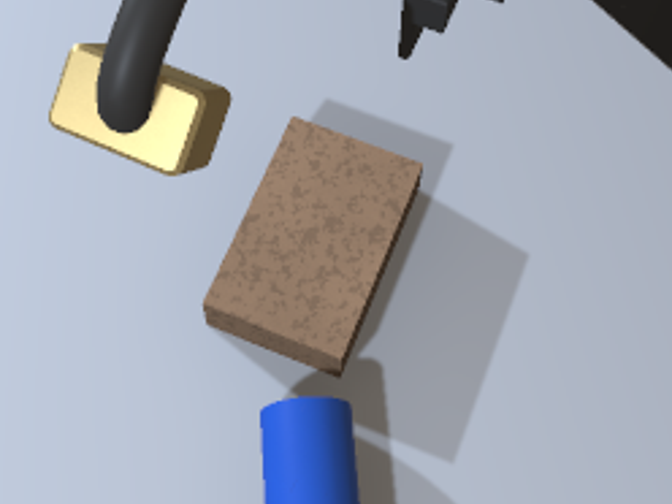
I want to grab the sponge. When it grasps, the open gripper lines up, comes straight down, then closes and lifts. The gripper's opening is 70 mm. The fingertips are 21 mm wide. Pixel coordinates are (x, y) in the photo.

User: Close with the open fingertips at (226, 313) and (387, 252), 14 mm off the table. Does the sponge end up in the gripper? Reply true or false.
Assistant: false
